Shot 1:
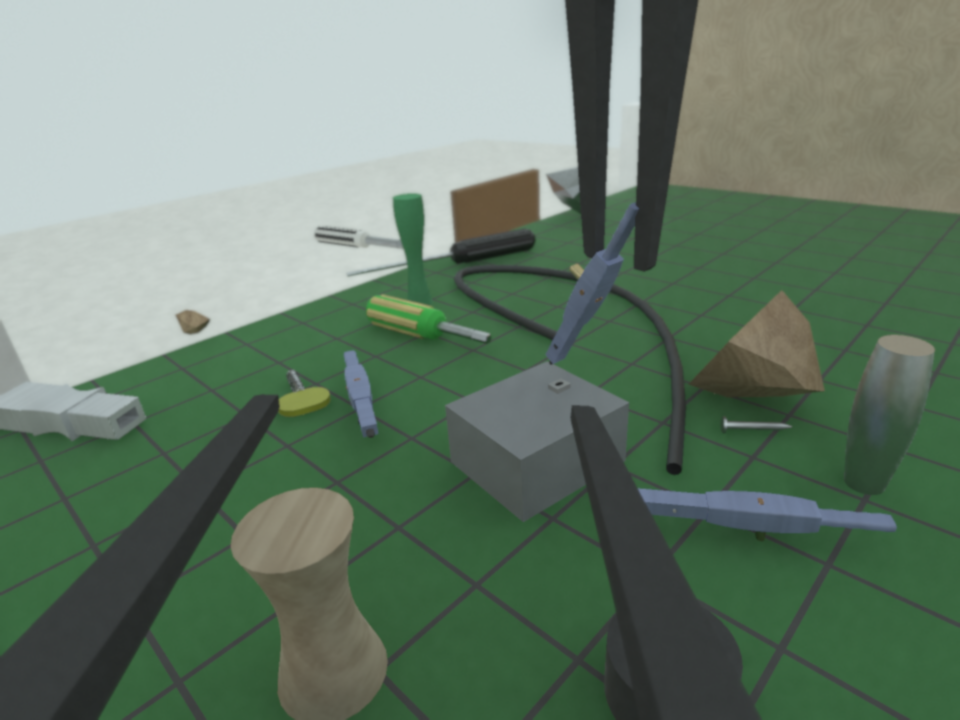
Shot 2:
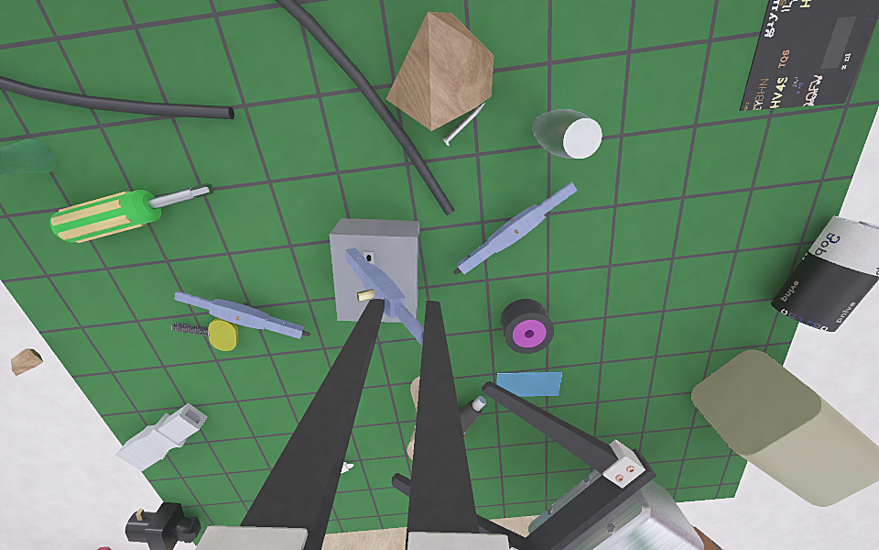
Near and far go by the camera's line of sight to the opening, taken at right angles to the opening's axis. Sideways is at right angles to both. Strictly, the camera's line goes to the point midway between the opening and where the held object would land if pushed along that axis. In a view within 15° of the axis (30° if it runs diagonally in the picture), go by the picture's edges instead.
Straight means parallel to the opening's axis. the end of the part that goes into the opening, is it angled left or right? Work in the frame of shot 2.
left
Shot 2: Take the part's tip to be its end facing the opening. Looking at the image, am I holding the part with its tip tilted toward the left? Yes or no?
Yes
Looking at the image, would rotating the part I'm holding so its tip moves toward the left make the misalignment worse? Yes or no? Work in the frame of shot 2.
Yes
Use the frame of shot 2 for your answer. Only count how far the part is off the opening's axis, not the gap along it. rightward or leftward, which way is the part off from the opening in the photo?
leftward
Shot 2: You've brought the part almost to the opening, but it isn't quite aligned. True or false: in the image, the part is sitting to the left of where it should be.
True
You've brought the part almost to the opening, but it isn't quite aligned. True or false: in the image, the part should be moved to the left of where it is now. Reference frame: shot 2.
False
